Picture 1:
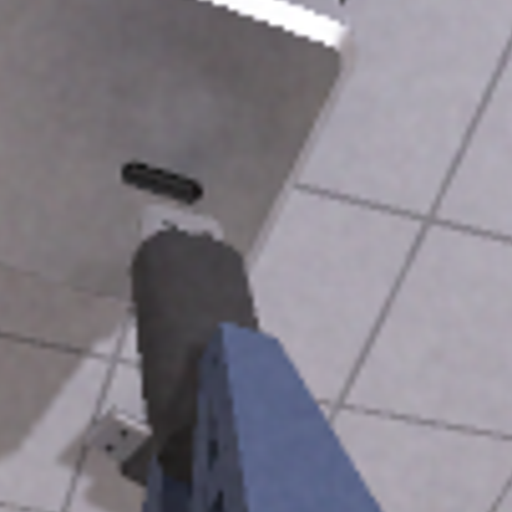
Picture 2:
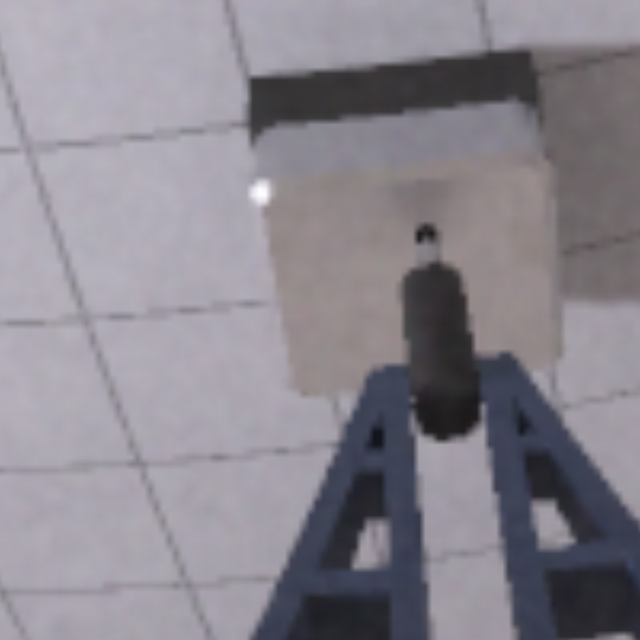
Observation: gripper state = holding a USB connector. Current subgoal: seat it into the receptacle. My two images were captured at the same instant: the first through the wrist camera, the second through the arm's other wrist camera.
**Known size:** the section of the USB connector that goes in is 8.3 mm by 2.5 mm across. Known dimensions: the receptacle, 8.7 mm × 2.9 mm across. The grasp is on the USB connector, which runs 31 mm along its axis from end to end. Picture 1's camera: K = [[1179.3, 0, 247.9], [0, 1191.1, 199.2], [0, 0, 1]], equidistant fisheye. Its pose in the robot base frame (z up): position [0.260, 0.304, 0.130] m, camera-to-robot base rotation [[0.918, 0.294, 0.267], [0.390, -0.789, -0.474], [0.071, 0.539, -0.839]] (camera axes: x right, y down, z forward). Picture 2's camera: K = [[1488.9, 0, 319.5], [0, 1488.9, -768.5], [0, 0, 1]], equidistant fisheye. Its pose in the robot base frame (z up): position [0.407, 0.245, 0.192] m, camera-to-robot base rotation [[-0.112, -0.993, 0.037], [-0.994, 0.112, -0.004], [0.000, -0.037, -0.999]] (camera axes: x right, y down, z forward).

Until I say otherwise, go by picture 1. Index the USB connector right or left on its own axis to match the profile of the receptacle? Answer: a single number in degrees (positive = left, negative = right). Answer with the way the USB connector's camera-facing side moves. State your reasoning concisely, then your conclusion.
Across its leading end, its midline runs from (140, 209) to (218, 230)
Matched to the receptacle, that would run from (140, 209) to (218, 230)
So it's rolled about 0°
Final answer: 0
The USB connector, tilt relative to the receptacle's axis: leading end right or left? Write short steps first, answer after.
Leading end at (179, 220)
10 mm back along its center line: (190, 285)
If it were straight, that would be at (182, 282)
The difference has a component of 7.9 px right
At about 11.14 px/mm, that's 7.9 / 11.14 = 0.7 mm
Its rear end leans asin(0.7 / 10) = 4° that way, so its leading end points left
Final answer: left
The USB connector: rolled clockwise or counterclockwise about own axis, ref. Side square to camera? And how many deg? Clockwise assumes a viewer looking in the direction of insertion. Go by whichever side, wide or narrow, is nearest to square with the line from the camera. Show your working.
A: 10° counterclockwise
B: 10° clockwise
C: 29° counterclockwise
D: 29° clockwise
Across its leading end, its midline runs from (140, 209) to (218, 230)
Square to the camera, that would run from (138, 227) to (221, 213)
So it's rolled about 29° clockwise
Final answer: D
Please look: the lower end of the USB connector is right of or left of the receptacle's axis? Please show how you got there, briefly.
Leading end at (179, 220), receptacle at (161, 183)
Gap along the axis ≈ 5.8 mm
Pushed straight in, it lands at (178, 187)
Its miss has a component of 16.5 px right
Scale that way ≈ 9.94 px/mm
Offset = 16.5 / 9.94 = 1.7 mm
Final answer: right
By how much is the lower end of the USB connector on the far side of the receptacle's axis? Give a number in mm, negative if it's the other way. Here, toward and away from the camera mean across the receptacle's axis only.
0.6
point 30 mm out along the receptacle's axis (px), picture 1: (166, 383)
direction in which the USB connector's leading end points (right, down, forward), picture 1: [-0.14, -0.57, 0.81]
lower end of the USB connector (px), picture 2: (429, 265)
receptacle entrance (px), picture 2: (428, 249)
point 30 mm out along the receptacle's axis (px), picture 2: (444, 397)
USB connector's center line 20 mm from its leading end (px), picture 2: (440, 354)
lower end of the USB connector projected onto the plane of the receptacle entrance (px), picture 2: (426, 239)
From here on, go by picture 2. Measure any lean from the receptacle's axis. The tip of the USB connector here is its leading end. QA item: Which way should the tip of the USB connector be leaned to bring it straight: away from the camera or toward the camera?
The tip should be leaned 5° toward the camera.
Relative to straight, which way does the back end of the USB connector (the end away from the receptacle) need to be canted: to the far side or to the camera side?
Far side
